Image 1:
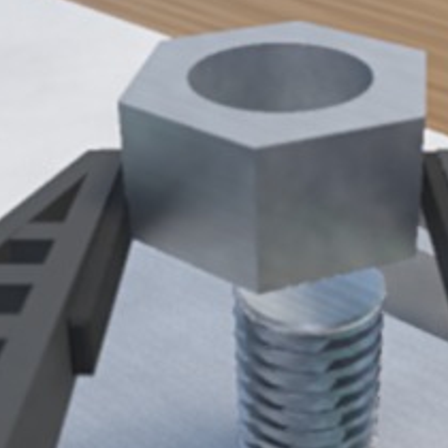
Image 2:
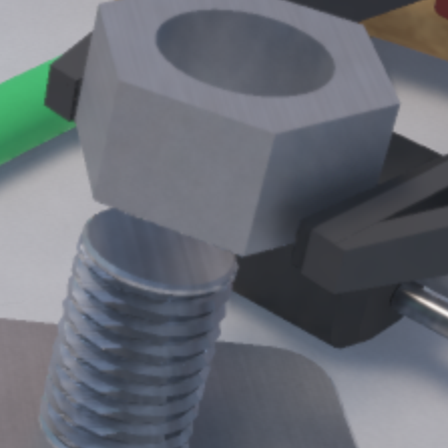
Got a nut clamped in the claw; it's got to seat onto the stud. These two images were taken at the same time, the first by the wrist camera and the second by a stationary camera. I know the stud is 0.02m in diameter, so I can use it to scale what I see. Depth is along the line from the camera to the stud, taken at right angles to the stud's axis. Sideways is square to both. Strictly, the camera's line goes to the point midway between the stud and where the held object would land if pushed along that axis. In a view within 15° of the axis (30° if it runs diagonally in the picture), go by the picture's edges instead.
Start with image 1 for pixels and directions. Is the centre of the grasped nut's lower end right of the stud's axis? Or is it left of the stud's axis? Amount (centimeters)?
left, 0.36 cm
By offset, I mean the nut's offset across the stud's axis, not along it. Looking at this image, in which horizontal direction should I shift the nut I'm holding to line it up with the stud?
To the right.
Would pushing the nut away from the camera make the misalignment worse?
No
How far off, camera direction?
2.3 mm too close to the camera.
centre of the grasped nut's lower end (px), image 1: (281, 207)
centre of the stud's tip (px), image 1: (309, 279)
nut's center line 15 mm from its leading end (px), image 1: (280, 91)
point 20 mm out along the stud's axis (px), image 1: (312, 140)
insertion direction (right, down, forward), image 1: [0.00, 0.88, 0.48]
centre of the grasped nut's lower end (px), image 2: (215, 171)
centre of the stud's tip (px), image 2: (159, 243)
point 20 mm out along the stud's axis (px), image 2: (194, 107)
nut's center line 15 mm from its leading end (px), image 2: (241, 66)
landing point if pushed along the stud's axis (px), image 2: (193, 253)
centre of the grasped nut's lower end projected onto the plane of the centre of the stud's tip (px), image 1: (281, 290)
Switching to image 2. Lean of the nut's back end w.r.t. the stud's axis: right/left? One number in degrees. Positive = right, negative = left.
-1
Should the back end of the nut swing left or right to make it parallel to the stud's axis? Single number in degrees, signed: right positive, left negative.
1
